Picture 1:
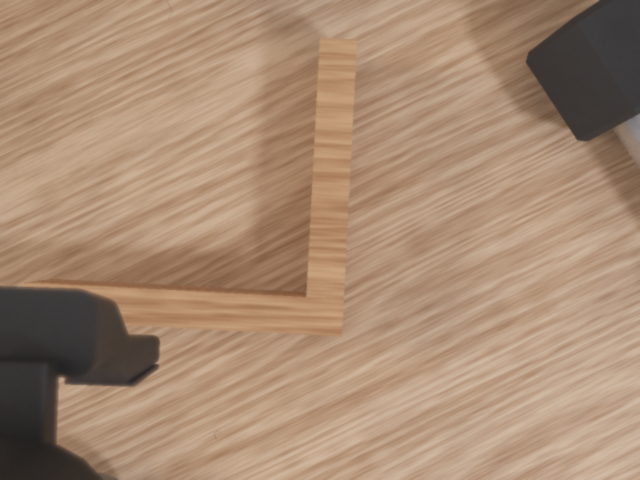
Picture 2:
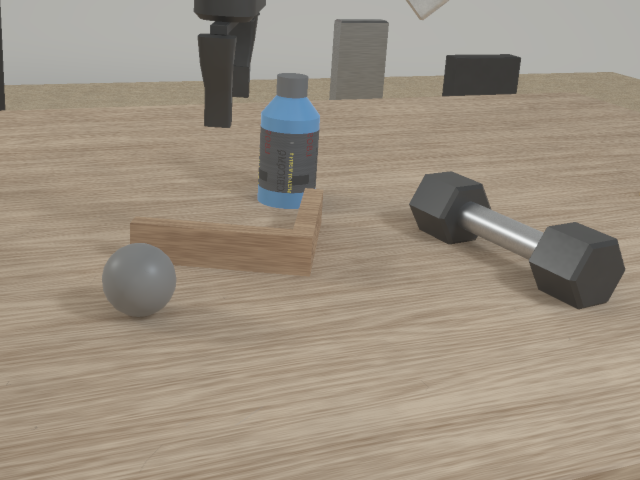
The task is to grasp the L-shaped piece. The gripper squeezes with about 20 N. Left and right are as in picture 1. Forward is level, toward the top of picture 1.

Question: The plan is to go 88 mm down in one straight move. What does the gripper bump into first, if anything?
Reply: Nothing
